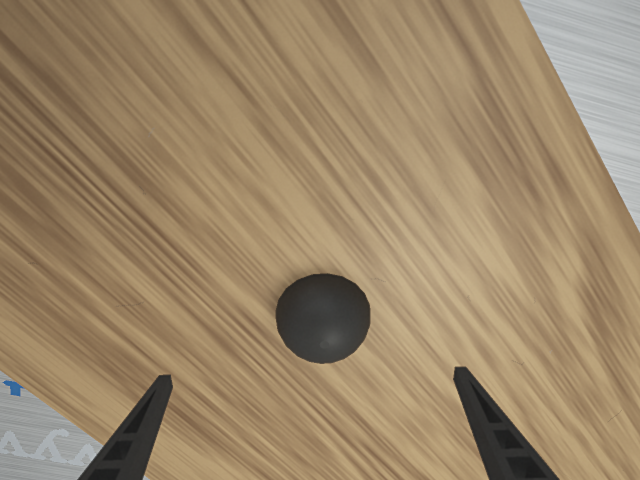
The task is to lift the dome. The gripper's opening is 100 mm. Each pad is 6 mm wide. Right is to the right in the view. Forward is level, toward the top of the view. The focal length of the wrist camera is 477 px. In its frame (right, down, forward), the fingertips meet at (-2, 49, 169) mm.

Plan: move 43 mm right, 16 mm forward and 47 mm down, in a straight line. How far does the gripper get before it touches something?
All the way

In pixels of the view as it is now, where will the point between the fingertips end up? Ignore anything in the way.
(413, 271)
